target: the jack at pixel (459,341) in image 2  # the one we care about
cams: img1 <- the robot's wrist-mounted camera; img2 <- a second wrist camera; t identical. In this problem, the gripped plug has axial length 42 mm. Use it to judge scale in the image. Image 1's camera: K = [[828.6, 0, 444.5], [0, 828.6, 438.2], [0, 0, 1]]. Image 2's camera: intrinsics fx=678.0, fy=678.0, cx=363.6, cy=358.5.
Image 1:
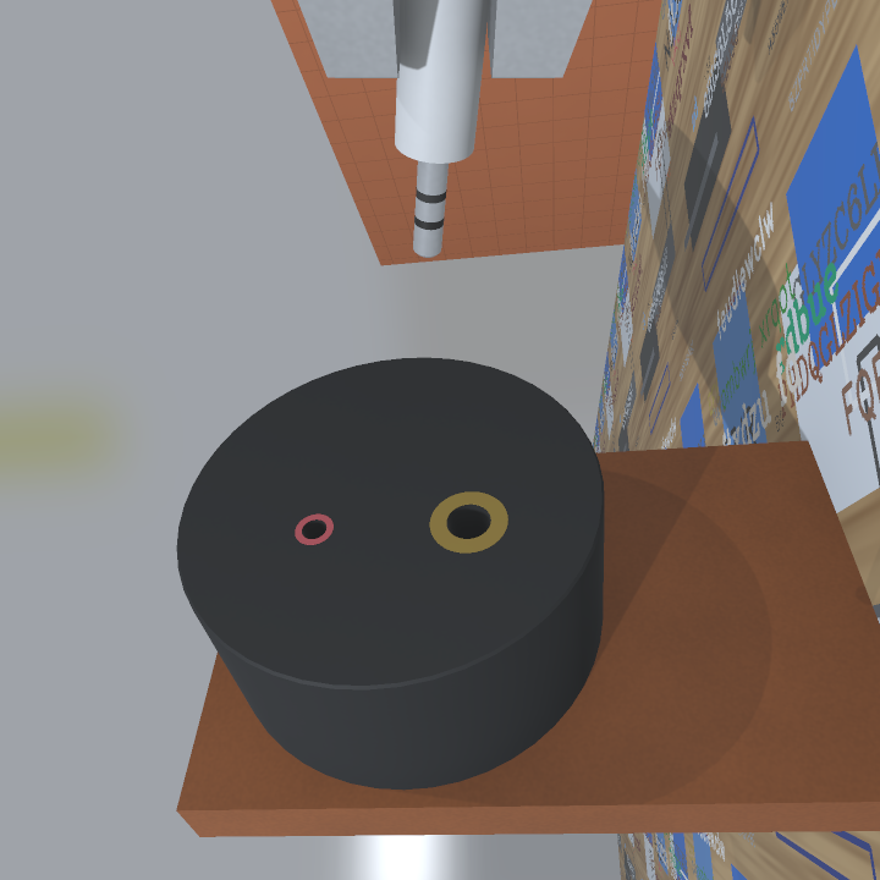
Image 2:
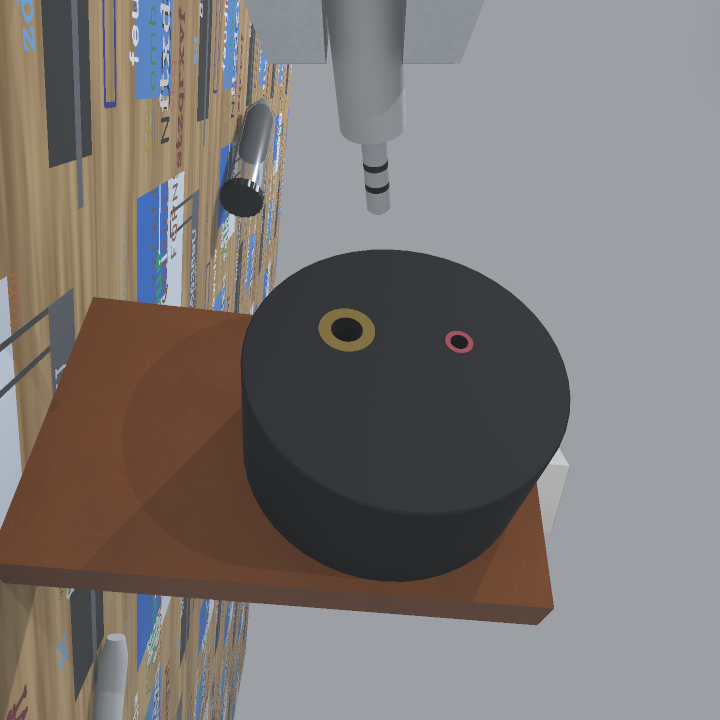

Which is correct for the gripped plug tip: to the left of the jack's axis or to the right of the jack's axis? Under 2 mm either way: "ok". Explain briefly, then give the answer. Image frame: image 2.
Tip at (378, 209), jack at (459, 341)
Gap along the axis ≈ 39.6 mm
Pushed straight in, it lands at (350, 370)
Its miss has a component of 97.4 px to the left
Scale that way ≈ 4.97 px/mm
Offset = 97.4 / 4.97 = 19.6 mm
=> Left
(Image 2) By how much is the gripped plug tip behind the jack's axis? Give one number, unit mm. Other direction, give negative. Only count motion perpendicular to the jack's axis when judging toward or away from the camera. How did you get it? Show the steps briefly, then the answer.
Image 2: tip at (378, 209), jack at (459, 341)
Image 1: tip at (426, 252), jack at (314, 529)
Let g be the gap along the axis, d the offset away from image 2's camera, and s the offset to the right in image 2
s ≈ -19.6 mm
In image 2 it looks 14.7 mm out along the axis: 0.68 g + 0.73 d + 0.07 s = 14.7
In image 1 it looks 27.0 mm out along the axis: 0.67 g - 0.6 d + 0.43 s = 27.0
Solving: g = 39.6 mm, d = -14.9 mm
=> -14.9
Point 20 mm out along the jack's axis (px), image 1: (279, 435)
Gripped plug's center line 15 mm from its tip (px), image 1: (435, 135)
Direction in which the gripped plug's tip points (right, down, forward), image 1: [-0.08, 0.70, 0.71]
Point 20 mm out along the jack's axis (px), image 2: (484, 272)
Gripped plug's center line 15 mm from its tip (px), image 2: (372, 119)
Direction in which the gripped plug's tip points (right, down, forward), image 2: [0.08, 0.63, 0.77]
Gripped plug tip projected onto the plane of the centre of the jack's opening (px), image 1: (462, 470)
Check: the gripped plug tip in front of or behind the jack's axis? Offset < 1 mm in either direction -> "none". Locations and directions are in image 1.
Behind
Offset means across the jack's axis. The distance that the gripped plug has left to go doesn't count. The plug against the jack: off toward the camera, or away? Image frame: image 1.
away
